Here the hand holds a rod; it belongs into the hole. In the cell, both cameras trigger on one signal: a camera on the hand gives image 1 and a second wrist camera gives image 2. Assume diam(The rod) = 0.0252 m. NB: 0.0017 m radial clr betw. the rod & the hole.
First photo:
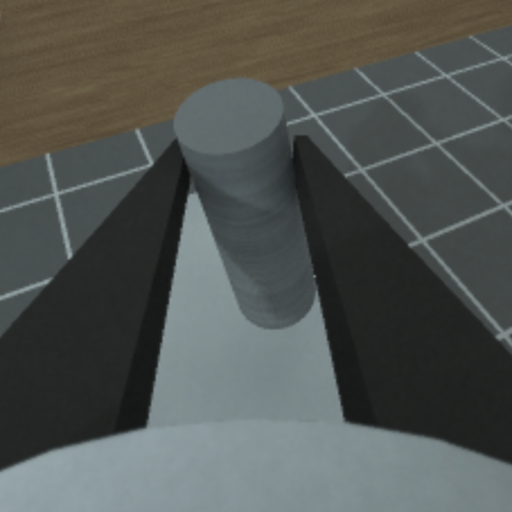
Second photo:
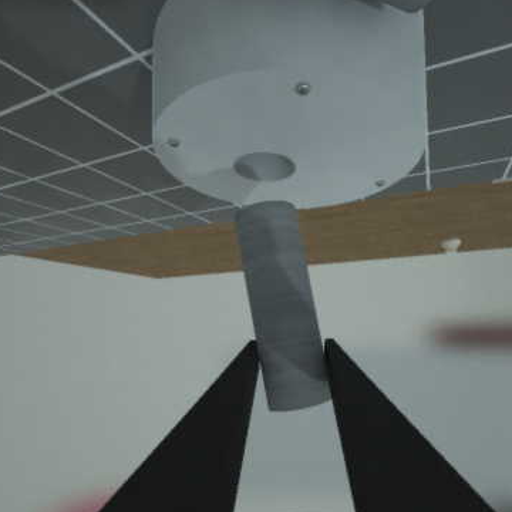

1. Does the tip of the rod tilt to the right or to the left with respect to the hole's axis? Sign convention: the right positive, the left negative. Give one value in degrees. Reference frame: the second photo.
-10
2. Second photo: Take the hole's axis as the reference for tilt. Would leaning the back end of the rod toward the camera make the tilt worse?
Yes
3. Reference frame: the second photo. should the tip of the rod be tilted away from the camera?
no
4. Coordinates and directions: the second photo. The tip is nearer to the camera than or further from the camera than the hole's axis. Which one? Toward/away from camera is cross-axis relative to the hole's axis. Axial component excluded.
Nearer
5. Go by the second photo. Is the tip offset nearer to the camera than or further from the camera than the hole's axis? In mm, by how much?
Nearer, 16.7 mm
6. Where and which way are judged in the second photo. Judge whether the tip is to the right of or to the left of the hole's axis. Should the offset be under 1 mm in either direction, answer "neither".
neither
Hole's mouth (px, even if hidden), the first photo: [274, 292]
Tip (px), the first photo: [275, 290]
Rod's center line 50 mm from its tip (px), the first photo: [248, 188]
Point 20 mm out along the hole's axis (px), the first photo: [275, 259]
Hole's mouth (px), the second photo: [264, 168]
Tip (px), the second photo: [265, 214]
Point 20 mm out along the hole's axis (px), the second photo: [265, 211]
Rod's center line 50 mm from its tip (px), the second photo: [288, 336]
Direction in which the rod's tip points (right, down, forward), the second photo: [-0.19, -0.98, 0.08]
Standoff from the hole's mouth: 26.9 mm
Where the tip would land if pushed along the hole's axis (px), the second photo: [264, 149]
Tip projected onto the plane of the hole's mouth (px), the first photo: [273, 335]
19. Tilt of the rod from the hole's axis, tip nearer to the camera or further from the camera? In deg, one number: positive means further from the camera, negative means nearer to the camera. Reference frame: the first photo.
3
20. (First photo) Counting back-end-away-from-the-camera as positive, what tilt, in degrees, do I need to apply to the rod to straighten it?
3 degrees
